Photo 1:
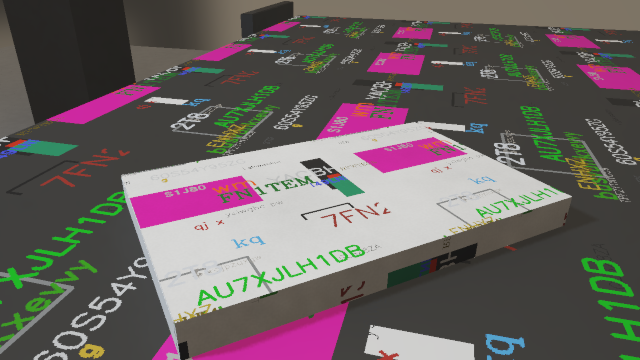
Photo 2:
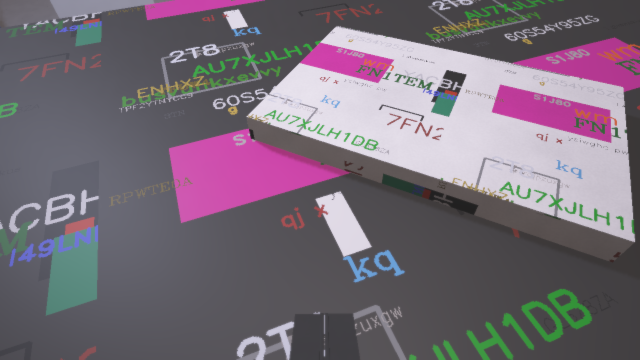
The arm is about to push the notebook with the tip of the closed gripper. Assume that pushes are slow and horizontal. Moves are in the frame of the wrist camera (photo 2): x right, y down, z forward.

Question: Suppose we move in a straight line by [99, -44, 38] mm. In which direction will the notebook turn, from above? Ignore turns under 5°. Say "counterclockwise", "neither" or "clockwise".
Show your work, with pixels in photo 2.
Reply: The push goes from [324, 341] to [580, 186].
In photo 2, it goes mostly right.
The center of mass is at [438, 112].
The push's line passes below the center of mass.
Pushing right, below the center of mass, turns it counterclockwise.
Answer: counterclockwise

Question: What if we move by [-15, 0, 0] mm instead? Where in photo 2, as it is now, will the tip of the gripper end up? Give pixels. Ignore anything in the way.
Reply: [271, 342]

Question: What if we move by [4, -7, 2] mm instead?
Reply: [339, 314]

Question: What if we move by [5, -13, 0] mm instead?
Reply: [342, 294]
